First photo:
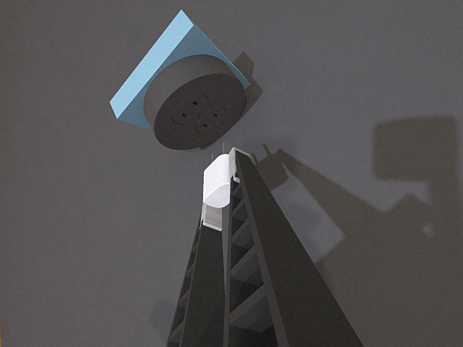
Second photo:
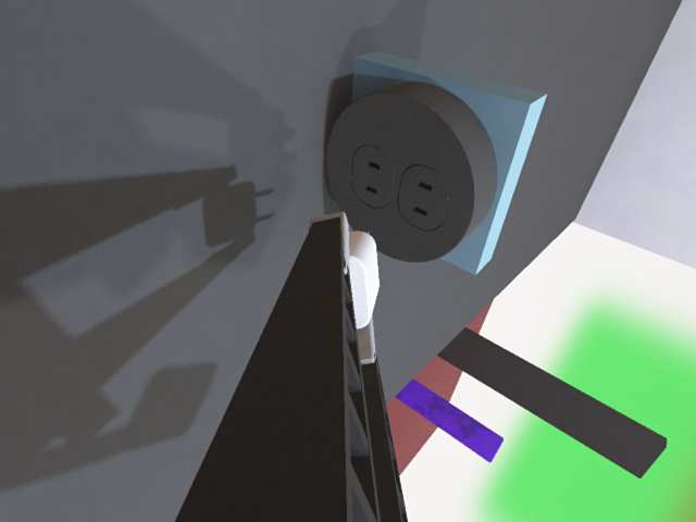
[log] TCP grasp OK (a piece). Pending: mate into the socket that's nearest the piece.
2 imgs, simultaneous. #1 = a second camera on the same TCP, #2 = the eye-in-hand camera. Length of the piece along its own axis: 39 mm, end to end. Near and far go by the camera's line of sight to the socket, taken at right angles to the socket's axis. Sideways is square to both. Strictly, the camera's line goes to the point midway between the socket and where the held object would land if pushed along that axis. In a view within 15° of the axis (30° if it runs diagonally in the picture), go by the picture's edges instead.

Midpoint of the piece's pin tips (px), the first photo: x=221, y=149
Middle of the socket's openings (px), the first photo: x=190, y=109
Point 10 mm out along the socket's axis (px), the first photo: x=196, y=119
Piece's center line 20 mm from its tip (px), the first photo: x=222, y=171
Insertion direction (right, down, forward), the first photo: [-0.49, -0.79, 0.38]
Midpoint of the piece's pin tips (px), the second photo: x=362, y=247
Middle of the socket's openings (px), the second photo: x=422, y=198
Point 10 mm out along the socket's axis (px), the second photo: x=410, y=207
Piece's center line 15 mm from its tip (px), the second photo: x=356, y=263
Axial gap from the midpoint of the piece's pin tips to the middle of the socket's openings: 42.9 mm
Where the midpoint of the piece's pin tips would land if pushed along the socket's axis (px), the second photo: x=420, y=206
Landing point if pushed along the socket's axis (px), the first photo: x=194, y=106
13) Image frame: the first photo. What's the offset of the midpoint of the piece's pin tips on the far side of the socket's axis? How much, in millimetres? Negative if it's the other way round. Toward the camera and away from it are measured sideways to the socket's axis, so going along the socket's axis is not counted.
-1.3
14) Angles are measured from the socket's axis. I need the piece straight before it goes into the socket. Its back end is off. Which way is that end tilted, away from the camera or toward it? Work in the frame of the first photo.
Toward the camera.
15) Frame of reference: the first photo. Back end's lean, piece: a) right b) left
b
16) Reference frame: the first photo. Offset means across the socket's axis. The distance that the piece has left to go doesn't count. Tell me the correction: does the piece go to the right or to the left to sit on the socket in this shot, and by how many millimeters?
To the left, 3.6 millimeters
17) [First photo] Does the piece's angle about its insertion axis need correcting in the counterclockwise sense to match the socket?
No.
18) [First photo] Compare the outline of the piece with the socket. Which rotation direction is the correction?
Clockwise
